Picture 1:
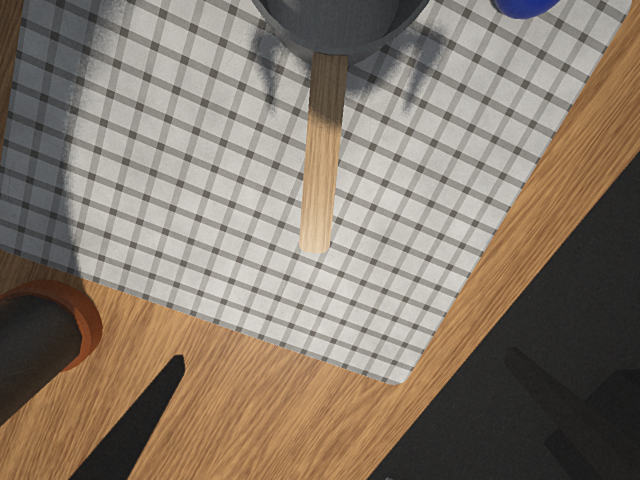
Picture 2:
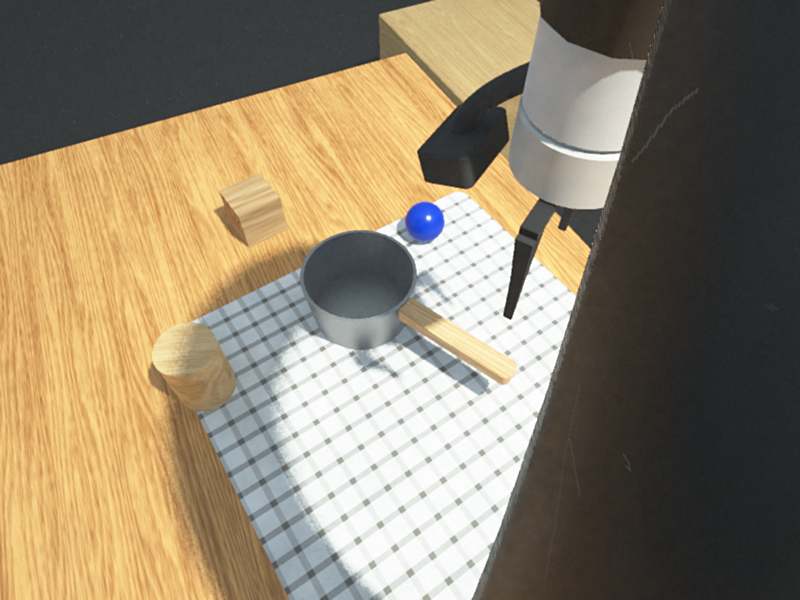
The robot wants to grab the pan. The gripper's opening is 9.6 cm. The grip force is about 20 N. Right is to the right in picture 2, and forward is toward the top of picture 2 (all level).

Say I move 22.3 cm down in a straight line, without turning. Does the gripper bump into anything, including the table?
Yes
